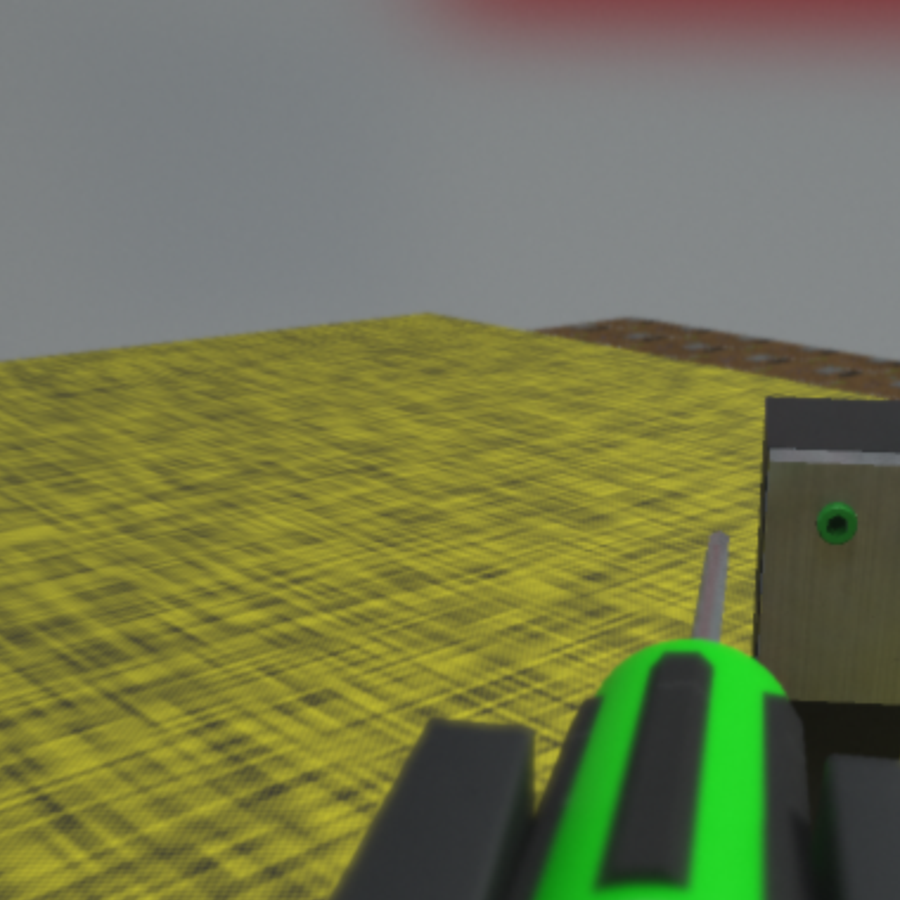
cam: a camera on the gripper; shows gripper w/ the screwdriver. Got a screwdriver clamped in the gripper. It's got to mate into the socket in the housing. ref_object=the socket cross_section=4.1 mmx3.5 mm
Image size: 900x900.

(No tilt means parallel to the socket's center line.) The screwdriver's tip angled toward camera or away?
away
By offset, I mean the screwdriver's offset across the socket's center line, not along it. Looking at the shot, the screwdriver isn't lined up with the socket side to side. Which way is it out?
Left
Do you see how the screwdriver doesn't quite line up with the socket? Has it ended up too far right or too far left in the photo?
It's ended up too far left.
